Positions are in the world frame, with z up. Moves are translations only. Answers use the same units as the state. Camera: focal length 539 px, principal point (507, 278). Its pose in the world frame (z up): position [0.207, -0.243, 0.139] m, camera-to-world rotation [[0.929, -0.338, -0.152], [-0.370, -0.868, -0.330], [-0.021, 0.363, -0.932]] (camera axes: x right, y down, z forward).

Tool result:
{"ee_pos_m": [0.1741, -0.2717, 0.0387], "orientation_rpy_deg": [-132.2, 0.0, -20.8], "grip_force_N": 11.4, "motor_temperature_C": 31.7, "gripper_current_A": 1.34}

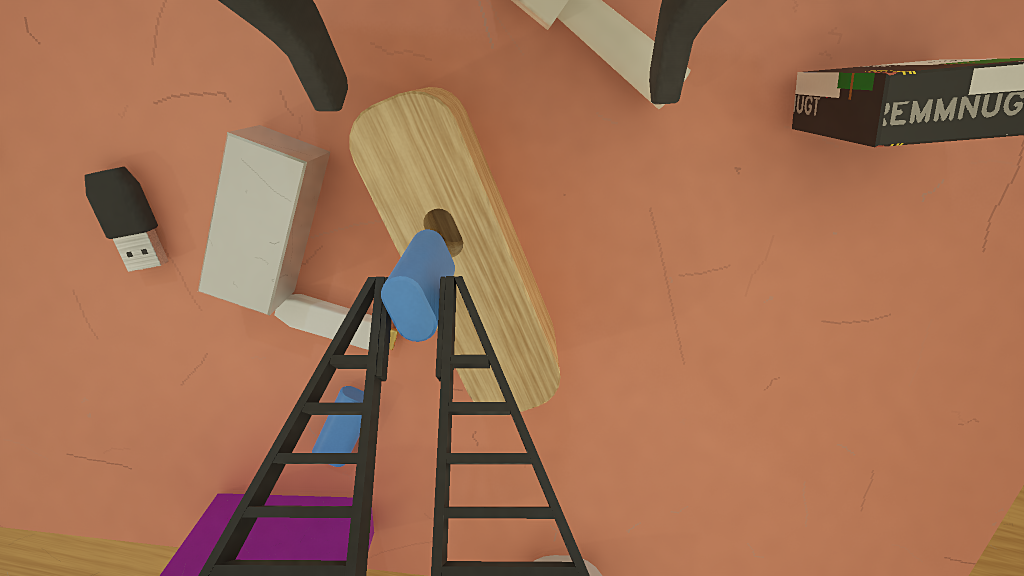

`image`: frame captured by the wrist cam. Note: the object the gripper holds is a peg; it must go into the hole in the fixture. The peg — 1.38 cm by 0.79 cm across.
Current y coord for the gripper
-0.2717 m

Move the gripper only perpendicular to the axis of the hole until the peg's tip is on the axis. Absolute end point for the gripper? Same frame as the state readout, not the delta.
[0.1738, -0.2718, 0.0387]

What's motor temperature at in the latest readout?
31.7 C

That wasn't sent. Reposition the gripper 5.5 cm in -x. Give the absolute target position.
[0.1191, -0.2717, 0.0387]
